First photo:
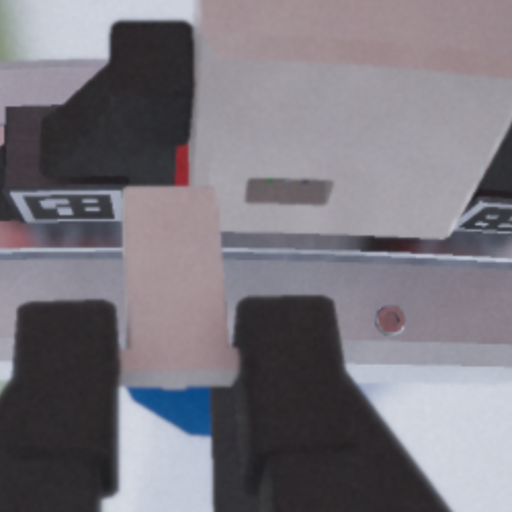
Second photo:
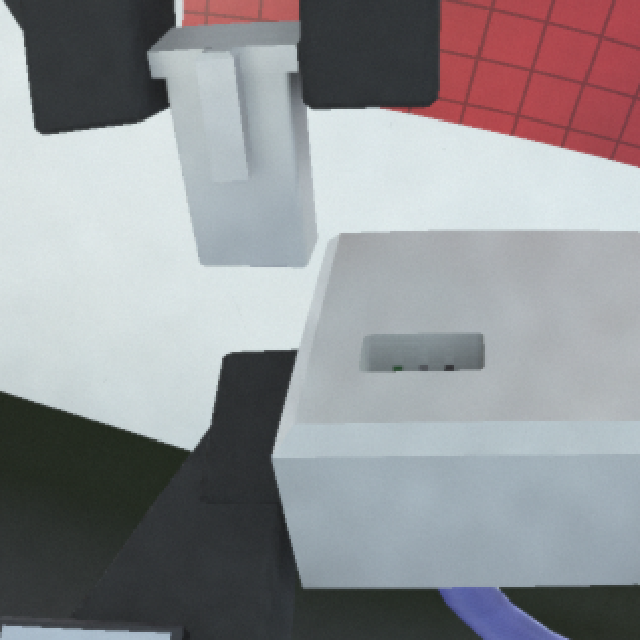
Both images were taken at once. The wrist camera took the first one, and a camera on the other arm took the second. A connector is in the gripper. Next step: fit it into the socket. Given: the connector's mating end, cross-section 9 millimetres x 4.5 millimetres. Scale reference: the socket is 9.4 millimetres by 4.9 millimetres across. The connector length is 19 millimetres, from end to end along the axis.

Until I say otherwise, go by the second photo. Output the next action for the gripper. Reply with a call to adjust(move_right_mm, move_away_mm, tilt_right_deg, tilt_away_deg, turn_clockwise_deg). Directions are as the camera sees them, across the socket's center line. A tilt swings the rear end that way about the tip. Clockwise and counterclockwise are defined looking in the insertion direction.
adjust(11.7, -8.9, -1, 6, -4)

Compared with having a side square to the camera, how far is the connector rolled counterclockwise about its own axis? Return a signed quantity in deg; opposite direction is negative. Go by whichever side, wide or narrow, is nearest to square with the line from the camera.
-19
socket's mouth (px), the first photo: (288, 191)
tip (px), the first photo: (168, 196)
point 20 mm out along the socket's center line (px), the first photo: (302, 360)
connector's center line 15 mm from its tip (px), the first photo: (176, 340)
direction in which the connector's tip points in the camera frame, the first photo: [-0.02, -0.97, 0.25]
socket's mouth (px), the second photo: (422, 351)
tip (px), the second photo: (259, 252)
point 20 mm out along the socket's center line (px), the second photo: (409, 97)
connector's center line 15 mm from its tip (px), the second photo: (235, 81)
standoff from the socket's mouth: 5.5 mm
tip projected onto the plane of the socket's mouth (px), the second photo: (269, 310)
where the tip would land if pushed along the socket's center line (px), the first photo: (167, 152)

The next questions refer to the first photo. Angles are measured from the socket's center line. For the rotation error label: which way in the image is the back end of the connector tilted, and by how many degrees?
Right, 2°

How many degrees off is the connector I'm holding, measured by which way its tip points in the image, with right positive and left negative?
-2°

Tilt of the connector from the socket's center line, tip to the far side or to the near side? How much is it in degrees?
near side, 6°

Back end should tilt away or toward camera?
toward
